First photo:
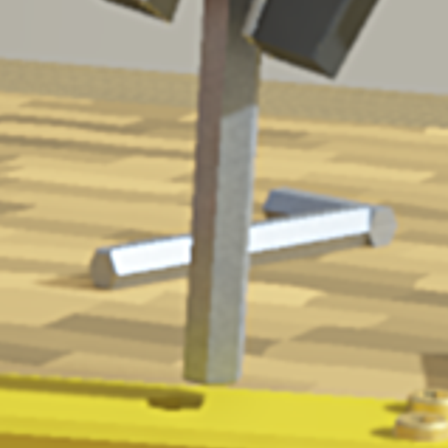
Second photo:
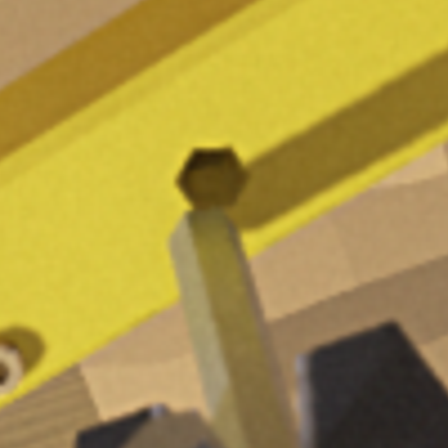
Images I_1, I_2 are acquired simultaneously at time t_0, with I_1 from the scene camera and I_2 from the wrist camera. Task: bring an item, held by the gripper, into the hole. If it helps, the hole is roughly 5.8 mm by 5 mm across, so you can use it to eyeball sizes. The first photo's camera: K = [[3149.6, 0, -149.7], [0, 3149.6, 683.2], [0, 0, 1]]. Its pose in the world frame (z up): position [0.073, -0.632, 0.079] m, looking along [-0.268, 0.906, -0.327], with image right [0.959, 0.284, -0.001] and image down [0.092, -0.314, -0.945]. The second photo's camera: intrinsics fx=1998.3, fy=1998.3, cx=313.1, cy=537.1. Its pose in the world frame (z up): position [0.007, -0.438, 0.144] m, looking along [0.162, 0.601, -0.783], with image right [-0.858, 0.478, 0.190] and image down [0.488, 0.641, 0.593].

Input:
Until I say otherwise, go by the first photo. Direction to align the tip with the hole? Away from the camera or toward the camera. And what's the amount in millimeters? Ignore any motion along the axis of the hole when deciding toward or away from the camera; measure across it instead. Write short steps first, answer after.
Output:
The first photo: tip at [212, 379], hole at [174, 403]
The second photo: tip at [203, 236], hole at [212, 178]
Let g be the gap along the axis, d the offset away from the first photo's camera, and s the offset to the right in the first photo
s ≈ 3.2 mm
In the first photo it looks 2.1 mm out along the axis: 0.97 g + 0.24 d = 2.1
In the second photo it looks 3.8 mm out along the axis: 0.47 g + 0.8 d + 0.37 s = 3.8
Solving: g = 1.6 mm, d = 2.3 mm
Answer: toward, 2.3 mm

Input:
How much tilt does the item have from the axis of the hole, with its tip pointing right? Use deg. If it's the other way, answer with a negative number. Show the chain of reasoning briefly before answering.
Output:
Tip at [212, 379]
30 mm back along its center line: [232, 30]
If it were straight, that would be at [225, 30]
The difference has a component of 7.4 px right
At about 12.02 px/mm, that's 7.4 / 12.02 = 0.6 mm
Its tail end leans asin(0.6 / 30) = 1° that way, so its tip points left
Answer: -1

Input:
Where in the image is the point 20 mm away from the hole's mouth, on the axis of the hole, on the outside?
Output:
[181, 172]

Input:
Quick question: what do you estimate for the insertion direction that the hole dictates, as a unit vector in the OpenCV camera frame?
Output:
[0.00, 0.95, 0.33]

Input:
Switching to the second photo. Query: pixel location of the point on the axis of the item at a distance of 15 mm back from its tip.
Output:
[232, 344]

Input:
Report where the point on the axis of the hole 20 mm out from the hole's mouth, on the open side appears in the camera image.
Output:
[258, 316]

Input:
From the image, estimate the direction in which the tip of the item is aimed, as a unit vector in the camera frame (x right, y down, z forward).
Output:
[-0.17, -0.60, 0.78]

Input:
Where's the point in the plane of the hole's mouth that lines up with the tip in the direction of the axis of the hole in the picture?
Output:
[200, 226]

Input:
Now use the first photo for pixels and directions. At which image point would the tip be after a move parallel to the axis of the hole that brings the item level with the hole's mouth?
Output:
[211, 398]
